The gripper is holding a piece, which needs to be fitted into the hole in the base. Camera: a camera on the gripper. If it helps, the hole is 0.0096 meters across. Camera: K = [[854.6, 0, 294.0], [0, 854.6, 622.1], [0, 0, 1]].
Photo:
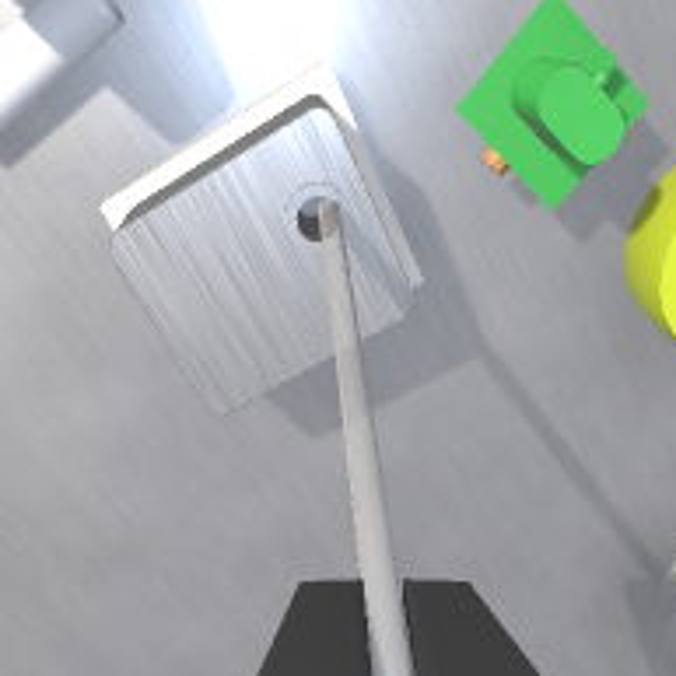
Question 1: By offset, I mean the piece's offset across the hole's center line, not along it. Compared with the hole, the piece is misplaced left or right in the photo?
Right
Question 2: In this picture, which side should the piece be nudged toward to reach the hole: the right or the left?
It should be nudged toward the left.
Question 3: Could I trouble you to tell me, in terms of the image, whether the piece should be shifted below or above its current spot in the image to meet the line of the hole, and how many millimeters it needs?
Below, 2.5 mm
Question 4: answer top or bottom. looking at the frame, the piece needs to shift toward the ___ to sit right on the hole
bottom
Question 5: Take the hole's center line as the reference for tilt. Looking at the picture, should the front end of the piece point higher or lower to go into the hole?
lower
